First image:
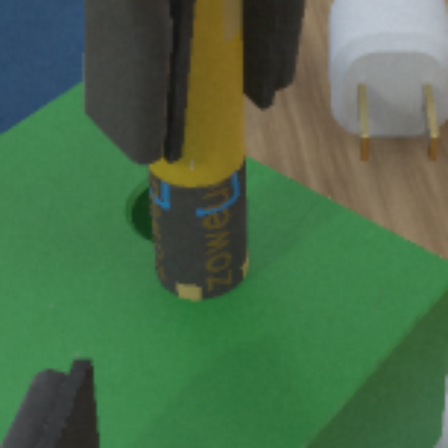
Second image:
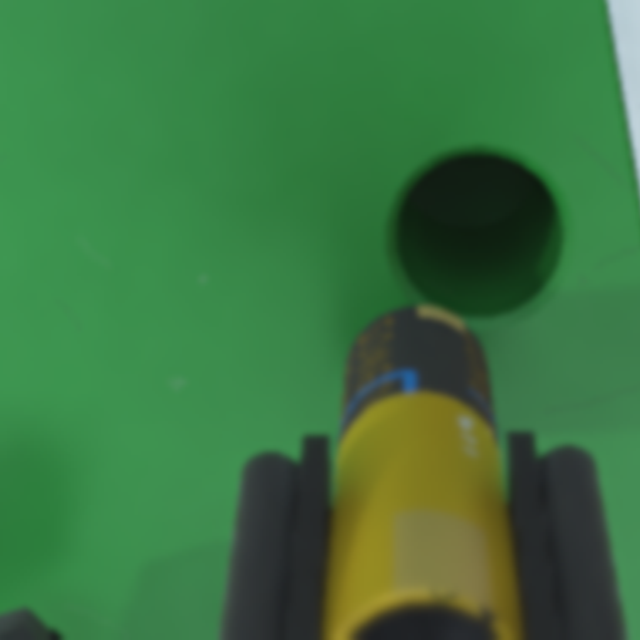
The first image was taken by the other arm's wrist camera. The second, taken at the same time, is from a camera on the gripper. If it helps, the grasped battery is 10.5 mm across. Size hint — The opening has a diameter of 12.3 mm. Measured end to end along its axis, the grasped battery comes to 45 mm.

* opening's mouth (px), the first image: [181, 205]
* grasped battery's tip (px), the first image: [202, 267]
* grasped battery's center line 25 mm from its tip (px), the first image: [193, 96]
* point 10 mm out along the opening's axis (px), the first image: [177, 142]
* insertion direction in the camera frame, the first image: [-0.03, 0.84, 0.54]
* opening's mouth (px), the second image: [479, 238]
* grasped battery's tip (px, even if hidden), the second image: [416, 374]
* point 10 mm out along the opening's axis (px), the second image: [485, 279]
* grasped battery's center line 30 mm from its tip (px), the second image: [421, 564]
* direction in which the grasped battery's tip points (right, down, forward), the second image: [0.00, -0.08, 1.00]
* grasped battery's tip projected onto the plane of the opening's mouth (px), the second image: [416, 373]
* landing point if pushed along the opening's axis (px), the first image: [202, 268]

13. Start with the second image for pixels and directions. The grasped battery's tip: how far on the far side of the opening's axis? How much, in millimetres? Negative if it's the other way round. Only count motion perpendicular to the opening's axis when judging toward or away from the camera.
9.6

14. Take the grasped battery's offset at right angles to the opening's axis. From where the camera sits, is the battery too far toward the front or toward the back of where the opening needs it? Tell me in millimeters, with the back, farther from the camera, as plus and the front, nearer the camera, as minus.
+9.6 mm

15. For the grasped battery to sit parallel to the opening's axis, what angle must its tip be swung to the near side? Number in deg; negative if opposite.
-1

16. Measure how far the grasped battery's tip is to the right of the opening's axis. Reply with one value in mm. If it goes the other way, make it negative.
-5.3

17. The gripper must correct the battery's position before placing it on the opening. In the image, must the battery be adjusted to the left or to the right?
To the right
